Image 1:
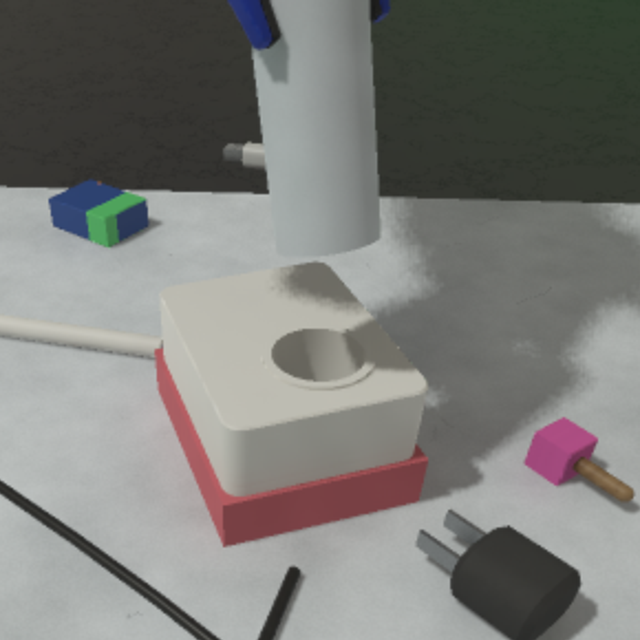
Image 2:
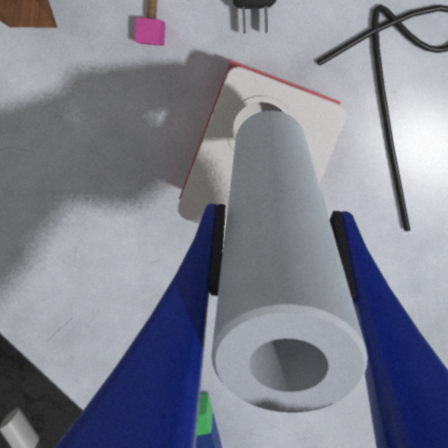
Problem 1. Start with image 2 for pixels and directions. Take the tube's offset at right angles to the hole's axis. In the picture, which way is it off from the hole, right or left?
right
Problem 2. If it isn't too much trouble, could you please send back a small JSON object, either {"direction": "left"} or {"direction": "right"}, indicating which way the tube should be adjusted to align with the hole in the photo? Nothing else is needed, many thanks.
{"direction": "left"}
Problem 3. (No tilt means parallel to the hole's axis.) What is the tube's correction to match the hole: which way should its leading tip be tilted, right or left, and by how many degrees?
Left, 2 degrees
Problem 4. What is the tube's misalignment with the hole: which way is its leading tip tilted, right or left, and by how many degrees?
Right, 2 degrees
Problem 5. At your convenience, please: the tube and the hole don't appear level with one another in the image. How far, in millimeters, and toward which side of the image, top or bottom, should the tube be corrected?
Toward the bottom, 1 mm
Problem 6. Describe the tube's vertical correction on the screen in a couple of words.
Move it down
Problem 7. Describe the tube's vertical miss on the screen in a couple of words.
Too far up
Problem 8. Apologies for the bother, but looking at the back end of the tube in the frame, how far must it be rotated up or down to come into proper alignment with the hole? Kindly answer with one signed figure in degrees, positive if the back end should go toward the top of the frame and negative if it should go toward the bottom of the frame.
+16°
